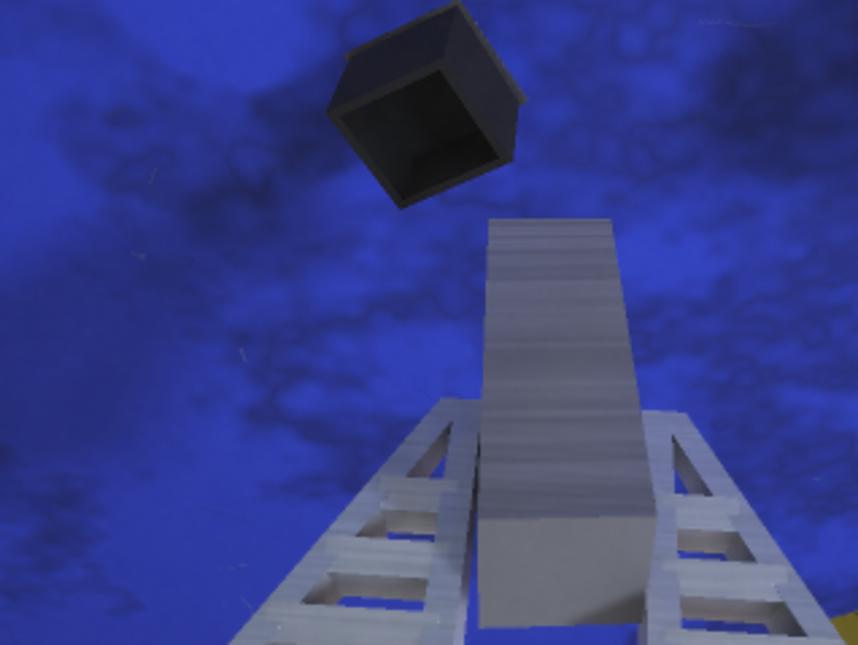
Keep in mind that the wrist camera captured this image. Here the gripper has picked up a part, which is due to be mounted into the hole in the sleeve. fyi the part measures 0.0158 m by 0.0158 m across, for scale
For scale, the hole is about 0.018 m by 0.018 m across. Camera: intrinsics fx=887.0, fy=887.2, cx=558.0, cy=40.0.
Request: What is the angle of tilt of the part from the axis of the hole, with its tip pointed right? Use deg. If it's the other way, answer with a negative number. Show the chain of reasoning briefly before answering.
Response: Tip at [548, 266]
30 mm back along its center line: [558, 464]
If it were straight, that would be at [542, 469]
The difference has a component of 15.3 px right
At about 9.67 px/mm, that's 15.3 / 9.67 = 1.6 mm
Its rear end leans asin(1.6 / 30) = 3° that way, so its tip points left
=> -3
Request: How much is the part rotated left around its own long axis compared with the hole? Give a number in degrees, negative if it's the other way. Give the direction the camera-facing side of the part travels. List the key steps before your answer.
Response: Across its tip, its midline runs from [488, 266] to [607, 265]
Matched to the hole, that would run from [496, 289] to [601, 242]
So it's rolled about 30° right
=> -30
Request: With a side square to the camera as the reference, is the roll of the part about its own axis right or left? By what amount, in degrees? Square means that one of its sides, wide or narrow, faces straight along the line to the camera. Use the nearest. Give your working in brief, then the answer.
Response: Across its tip, its midline runs from [488, 266] to [607, 265]
Square to the camera, that would run from [489, 269] to [607, 262]
So it's rolled about 4° right
=> 4° right
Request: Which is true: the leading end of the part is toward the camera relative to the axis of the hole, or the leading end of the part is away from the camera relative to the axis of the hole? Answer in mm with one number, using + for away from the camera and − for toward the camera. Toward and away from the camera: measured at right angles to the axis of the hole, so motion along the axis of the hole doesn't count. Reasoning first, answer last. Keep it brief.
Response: Tip at [548, 266], hole at [420, 137]
Gap along the axis ≈ 23.9 mm
Pushed straight in, it lands at [551, 159]
Its miss has a component of 4.7 px away from the camera
Scale that way ≈ 5.28 px/mm
Offset = 4.7 / 5.28 = 0.9 mm
=> 0.9
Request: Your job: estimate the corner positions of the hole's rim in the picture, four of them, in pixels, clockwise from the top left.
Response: [339, 116], [439, 69], [499, 158], [402, 199]
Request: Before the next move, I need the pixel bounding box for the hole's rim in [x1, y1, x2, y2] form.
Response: [339, 69, 499, 199]
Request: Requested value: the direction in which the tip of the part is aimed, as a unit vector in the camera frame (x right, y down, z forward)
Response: [-0.05, -0.45, 0.89]
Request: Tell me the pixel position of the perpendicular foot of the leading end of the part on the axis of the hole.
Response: [393, 241]
